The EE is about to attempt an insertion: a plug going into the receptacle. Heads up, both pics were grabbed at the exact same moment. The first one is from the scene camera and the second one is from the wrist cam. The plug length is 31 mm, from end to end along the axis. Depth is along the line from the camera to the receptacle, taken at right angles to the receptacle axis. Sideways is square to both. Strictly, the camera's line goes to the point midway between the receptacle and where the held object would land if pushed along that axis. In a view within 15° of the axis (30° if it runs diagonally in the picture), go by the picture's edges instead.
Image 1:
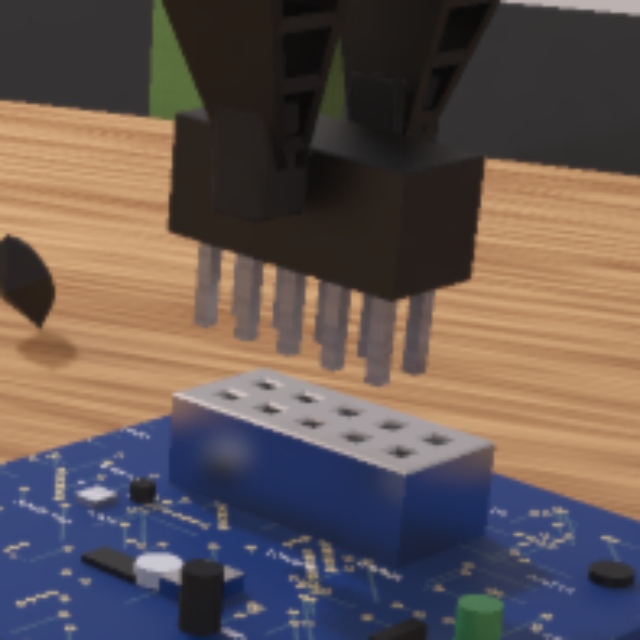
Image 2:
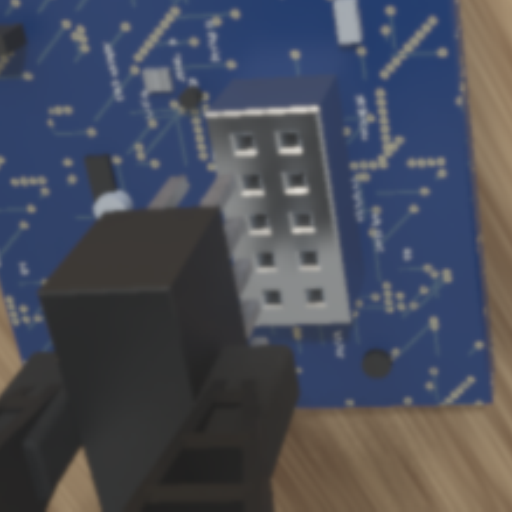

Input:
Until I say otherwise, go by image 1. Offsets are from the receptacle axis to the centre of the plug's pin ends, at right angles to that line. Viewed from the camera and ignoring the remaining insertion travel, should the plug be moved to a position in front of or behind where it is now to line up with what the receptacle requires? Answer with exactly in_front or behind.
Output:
behind
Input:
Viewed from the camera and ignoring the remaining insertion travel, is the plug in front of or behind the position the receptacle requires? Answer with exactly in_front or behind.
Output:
in_front
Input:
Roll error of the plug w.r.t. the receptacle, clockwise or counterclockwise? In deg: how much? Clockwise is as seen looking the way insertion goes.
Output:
0°
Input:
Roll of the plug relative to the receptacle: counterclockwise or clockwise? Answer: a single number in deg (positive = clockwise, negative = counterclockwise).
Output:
0
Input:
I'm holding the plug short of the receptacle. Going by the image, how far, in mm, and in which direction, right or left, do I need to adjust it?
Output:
4 mm, right
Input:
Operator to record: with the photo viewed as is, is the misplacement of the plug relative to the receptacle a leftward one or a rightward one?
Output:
Leftward
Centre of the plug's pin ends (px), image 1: [306, 347]
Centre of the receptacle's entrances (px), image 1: [330, 416]
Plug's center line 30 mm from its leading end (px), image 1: [326, 137]
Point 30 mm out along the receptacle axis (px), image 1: [345, 213]
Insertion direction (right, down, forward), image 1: [-0.02, 0.92, 0.39]
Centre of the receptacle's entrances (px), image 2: [279, 222]
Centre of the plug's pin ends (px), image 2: [221, 265]
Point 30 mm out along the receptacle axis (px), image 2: [217, 346]
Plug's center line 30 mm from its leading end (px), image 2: [138, 418]
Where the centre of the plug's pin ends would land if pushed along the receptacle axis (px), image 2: [245, 224]
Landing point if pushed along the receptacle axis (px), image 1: [301, 425]
